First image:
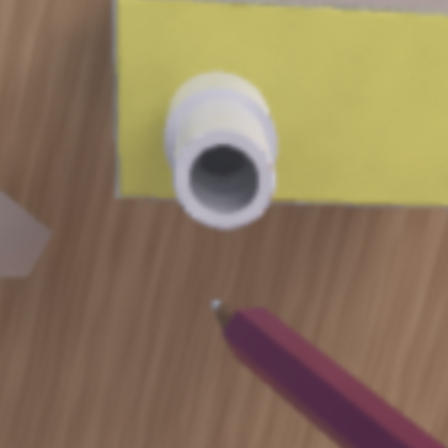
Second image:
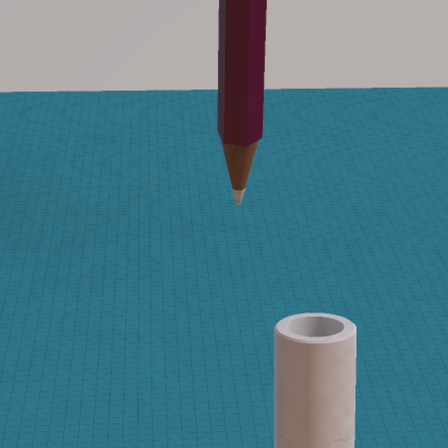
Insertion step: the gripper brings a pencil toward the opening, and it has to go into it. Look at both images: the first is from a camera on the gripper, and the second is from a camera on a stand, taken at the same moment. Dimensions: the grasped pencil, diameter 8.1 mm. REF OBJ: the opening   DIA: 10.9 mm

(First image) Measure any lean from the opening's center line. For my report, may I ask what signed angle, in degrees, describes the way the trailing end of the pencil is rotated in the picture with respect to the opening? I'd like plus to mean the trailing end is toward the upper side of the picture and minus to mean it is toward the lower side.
-5°

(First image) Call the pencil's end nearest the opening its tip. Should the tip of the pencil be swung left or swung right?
It should be swung right.

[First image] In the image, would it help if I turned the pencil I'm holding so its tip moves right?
Yes

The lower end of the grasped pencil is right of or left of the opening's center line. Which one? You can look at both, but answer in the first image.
Left

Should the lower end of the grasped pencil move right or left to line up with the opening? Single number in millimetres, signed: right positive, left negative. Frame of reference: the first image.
2.8

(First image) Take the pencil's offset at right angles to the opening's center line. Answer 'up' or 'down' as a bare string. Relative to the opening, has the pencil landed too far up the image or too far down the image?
down

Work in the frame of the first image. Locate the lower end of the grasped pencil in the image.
[214, 303]

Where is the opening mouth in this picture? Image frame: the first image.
[224, 179]

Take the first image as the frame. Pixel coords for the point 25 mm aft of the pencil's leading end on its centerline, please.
[276, 353]

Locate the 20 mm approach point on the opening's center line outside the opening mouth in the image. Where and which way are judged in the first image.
[226, 199]

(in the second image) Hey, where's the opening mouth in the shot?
[315, 326]

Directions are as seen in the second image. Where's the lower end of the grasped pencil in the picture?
[238, 203]

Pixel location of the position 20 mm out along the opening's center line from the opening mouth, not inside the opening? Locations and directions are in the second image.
[316, 224]

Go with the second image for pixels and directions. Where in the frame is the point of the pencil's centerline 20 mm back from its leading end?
[240, 109]

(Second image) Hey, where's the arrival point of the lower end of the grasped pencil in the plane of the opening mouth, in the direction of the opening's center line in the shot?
[239, 331]

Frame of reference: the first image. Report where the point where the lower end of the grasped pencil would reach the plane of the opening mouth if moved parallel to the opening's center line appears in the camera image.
[212, 270]

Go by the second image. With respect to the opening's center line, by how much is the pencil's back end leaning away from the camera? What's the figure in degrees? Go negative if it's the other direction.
-19
